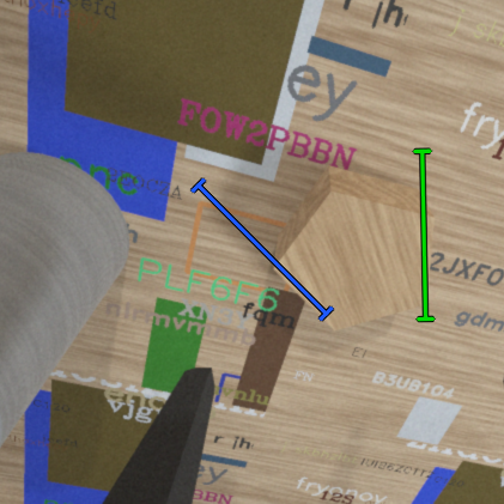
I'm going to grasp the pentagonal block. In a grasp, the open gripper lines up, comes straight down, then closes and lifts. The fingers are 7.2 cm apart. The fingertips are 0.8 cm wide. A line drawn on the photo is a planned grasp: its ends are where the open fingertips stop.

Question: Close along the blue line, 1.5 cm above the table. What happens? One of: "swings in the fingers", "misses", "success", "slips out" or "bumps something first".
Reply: bumps something first
